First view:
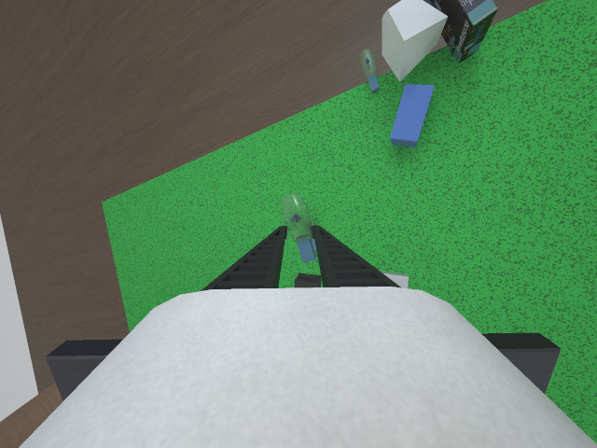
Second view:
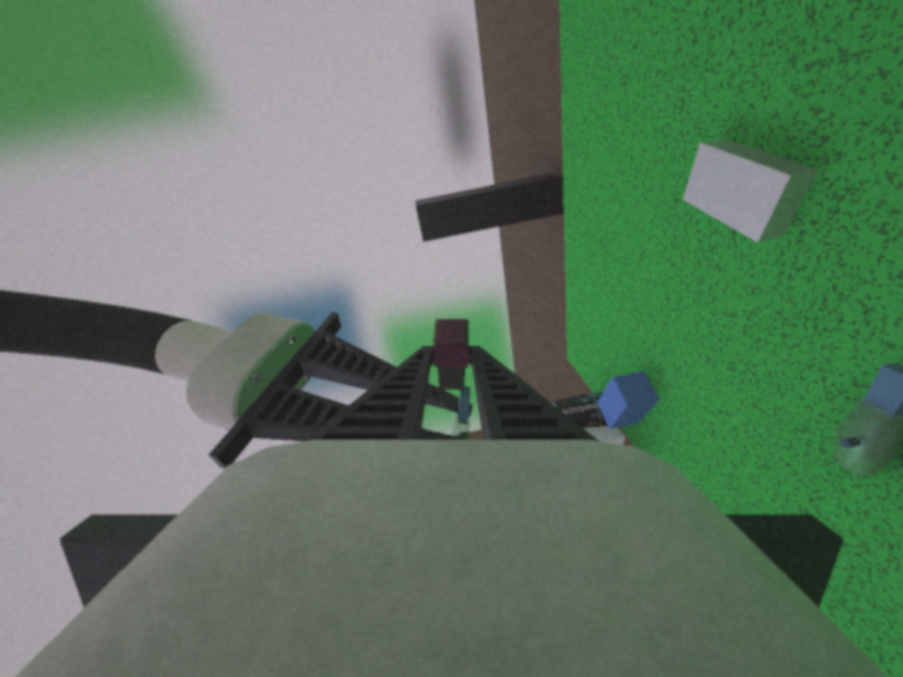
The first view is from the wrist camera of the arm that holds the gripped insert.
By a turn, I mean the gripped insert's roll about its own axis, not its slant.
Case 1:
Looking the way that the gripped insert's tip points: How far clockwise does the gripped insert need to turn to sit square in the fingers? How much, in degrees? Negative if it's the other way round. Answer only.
-13
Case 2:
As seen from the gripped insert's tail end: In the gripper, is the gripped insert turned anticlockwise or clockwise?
Clockwise
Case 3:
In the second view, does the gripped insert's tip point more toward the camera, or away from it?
Toward
